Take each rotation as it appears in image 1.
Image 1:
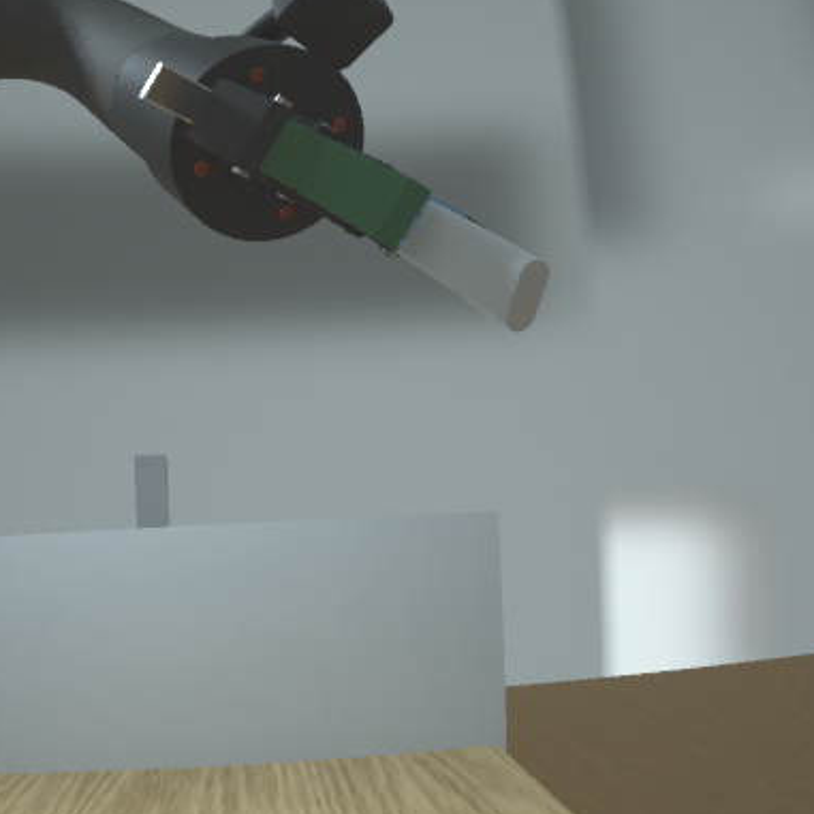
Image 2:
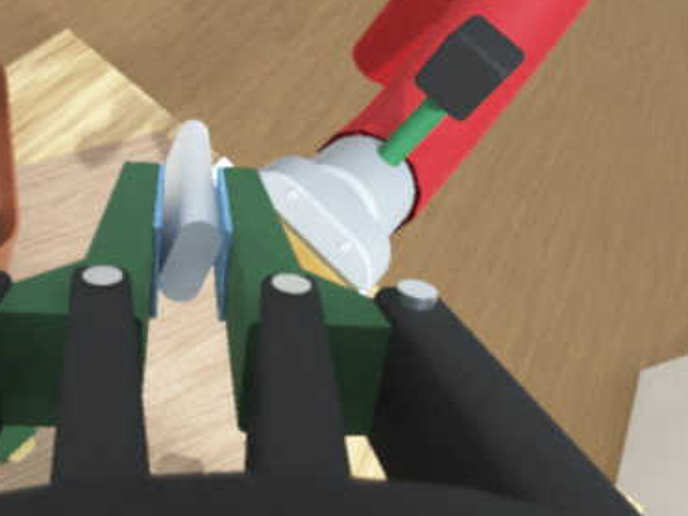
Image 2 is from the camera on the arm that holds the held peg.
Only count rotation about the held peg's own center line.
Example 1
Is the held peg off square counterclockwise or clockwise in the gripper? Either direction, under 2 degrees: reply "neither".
counterclockwise
